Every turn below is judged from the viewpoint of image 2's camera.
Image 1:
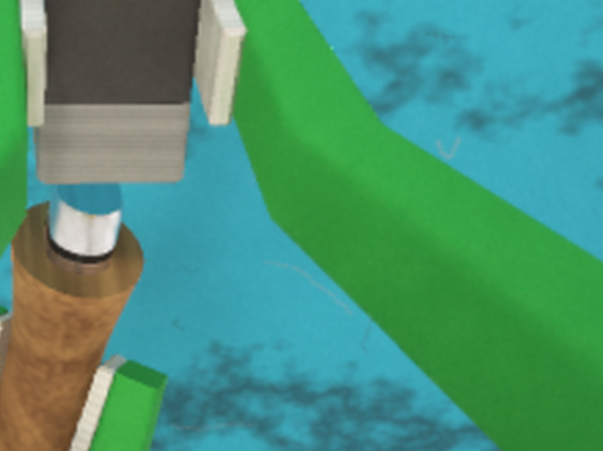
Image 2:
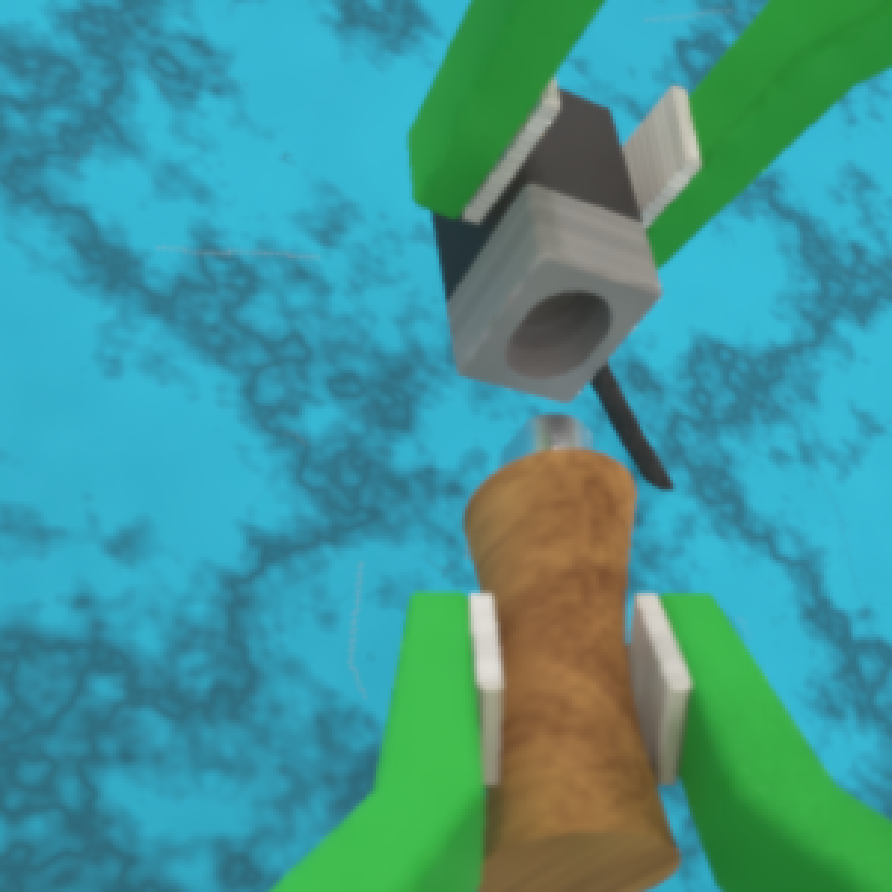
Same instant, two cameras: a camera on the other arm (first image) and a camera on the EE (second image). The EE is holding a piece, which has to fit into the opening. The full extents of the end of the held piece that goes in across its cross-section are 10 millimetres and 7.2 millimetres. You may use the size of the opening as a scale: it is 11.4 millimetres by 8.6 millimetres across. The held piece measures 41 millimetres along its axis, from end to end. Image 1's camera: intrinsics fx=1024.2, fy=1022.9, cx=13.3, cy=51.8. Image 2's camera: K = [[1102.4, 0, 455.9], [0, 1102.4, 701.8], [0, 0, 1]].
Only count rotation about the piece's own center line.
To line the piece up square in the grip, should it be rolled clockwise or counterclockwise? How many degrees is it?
26° counterclockwise

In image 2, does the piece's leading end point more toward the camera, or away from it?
Away
